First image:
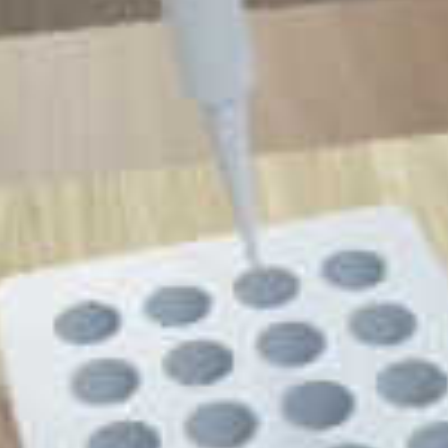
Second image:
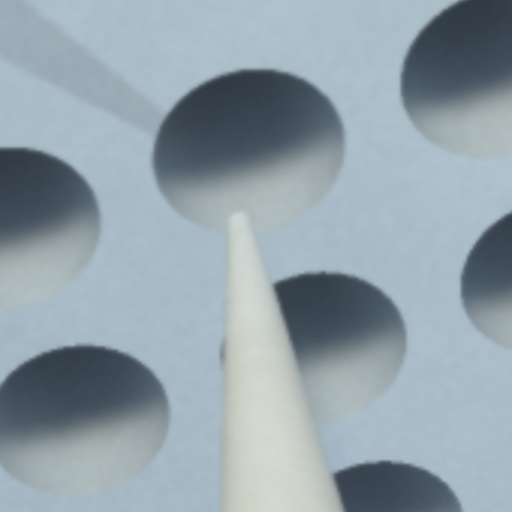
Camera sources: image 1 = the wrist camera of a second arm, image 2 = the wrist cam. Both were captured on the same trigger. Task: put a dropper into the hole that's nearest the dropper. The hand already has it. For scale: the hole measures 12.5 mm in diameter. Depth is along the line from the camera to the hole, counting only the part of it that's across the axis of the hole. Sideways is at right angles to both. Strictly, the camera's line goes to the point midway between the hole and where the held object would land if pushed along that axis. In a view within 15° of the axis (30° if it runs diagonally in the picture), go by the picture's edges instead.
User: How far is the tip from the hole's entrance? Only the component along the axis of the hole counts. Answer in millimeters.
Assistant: 6.1 mm
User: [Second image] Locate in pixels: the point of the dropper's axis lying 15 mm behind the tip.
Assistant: (259, 362)
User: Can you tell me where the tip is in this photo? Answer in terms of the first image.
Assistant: (255, 265)
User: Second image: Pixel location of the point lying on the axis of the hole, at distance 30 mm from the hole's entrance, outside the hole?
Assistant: (351, 432)
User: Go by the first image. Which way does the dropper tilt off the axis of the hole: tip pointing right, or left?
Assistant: right
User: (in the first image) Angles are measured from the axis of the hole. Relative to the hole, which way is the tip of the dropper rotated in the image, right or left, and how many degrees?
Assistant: Right, 6.2 degrees
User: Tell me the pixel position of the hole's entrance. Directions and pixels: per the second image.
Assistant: (248, 152)
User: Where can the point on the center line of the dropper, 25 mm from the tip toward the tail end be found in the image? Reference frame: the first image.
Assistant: (231, 150)
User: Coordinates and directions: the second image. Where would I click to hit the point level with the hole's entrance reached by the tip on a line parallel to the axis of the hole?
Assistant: (222, 172)
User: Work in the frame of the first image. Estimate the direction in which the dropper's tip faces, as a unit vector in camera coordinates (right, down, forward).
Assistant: [0.10, 0.84, 0.53]
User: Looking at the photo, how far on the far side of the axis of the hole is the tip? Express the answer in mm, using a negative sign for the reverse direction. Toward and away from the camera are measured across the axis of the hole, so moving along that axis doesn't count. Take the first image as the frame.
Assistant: -1.3
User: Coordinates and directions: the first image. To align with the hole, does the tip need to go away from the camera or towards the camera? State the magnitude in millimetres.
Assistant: 1.3 mm away
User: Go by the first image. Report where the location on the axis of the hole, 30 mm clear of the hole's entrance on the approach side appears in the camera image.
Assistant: (257, 149)
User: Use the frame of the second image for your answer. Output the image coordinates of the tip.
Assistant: (239, 223)
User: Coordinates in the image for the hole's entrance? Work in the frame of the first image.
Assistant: (266, 287)
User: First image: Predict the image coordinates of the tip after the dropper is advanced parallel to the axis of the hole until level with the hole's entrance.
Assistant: (257, 292)
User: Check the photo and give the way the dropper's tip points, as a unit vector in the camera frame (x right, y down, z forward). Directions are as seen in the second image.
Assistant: [0.10, -0.44, 0.89]
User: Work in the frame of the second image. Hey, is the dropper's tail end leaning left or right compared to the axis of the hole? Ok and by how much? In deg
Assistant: 5.9 degrees left
